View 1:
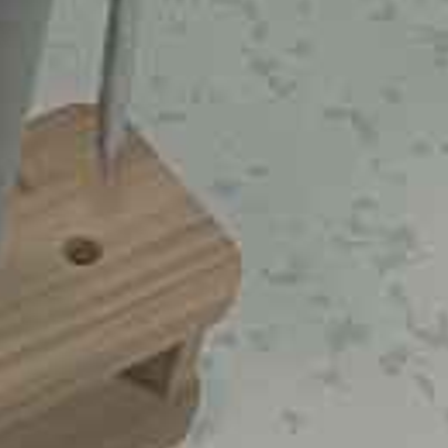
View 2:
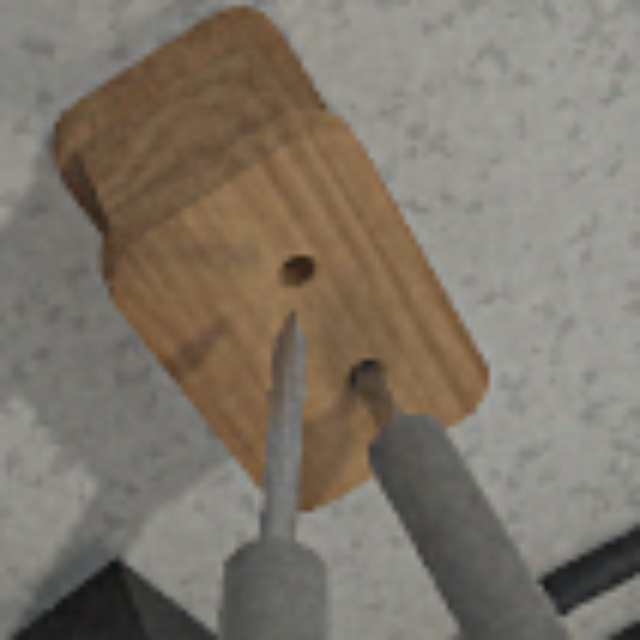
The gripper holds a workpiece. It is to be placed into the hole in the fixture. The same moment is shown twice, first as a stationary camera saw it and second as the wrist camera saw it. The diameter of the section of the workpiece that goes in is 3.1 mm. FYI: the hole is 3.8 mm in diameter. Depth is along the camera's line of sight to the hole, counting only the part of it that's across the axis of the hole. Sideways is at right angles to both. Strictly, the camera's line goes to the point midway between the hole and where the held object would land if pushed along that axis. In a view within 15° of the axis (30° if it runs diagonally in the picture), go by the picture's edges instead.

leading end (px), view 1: (104, 173)
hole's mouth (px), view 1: (81, 248)
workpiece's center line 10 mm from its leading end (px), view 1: (114, 86)
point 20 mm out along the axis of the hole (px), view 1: (114, 124)
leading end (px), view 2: (291, 313)
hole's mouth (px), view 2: (298, 273)
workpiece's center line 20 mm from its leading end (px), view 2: (283, 452)
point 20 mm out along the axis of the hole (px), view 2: (368, 394)
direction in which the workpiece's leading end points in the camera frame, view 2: [0.00, -0.68, 0.74]
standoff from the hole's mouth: 8.0 mm
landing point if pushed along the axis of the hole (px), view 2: (266, 267)
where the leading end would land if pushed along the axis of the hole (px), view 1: (91, 222)

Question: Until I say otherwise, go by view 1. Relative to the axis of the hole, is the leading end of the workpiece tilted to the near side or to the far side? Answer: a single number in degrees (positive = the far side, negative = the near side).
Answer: -20

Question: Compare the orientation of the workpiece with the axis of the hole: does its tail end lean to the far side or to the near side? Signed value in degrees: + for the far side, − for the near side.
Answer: 20

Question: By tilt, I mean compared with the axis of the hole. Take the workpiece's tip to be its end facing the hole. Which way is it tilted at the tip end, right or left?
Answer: right

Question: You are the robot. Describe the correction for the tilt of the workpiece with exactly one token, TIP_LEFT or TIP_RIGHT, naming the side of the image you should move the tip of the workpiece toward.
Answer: TIP_LEFT

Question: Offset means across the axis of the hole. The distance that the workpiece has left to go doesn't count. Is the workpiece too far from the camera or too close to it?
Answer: Too far from the camera, by 3.7 mm.

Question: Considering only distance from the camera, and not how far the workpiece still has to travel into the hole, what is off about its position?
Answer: It is too far from the camera

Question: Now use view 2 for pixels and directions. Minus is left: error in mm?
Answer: -2.5 mm

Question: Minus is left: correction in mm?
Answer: 2.5 mm

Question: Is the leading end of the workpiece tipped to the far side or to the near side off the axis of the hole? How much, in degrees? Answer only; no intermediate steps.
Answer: 9° to the far side

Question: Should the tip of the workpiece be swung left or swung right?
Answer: It should be swung left.

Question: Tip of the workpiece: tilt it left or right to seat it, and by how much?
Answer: Left by 19°
